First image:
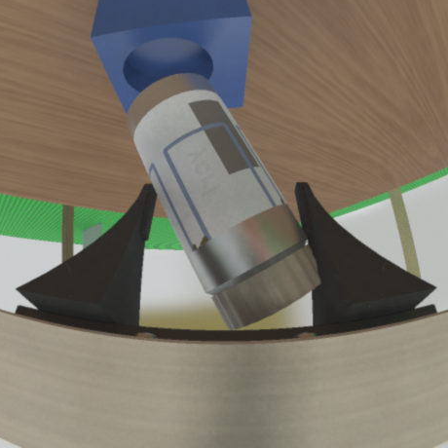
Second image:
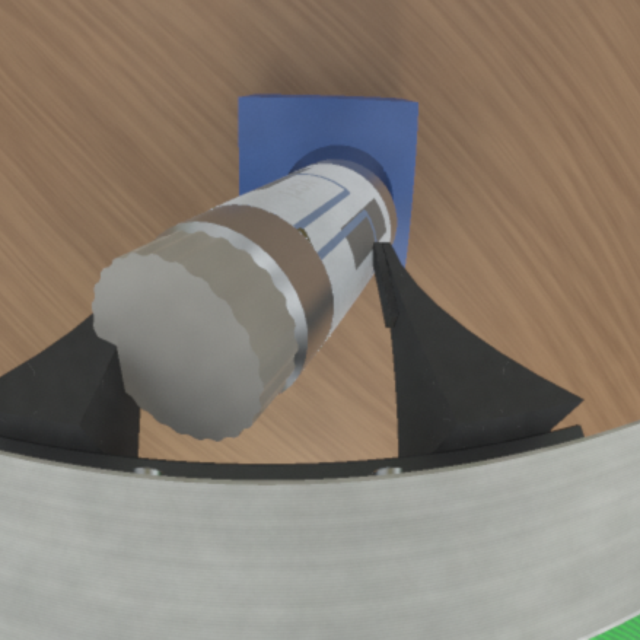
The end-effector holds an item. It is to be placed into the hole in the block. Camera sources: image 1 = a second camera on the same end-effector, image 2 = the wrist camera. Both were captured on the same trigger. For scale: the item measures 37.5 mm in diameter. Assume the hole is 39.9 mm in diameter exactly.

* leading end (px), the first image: [168, 104]
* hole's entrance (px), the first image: [168, 71]
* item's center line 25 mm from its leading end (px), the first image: [195, 153]
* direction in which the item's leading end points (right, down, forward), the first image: [-0.45, -0.80, 0.40]
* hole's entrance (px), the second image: [337, 201]
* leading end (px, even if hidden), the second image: [340, 217]
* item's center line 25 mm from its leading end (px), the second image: [310, 242]
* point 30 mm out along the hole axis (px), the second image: [340, 227]
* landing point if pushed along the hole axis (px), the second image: [338, 202]
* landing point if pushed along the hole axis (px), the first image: [167, 70]
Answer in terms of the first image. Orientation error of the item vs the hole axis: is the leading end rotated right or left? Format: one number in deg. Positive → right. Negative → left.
-20
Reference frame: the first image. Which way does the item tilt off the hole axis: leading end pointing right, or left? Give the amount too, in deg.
20° left
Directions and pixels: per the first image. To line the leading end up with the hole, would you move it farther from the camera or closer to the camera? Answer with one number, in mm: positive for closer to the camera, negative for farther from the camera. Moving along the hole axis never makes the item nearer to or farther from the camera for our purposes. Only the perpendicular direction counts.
0
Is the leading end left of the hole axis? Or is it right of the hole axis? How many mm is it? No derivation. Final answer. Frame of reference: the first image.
0 mm
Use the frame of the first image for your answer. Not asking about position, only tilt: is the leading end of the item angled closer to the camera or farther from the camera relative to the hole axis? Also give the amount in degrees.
3° farther
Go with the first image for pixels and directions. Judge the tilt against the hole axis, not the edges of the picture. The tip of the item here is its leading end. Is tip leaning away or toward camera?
away
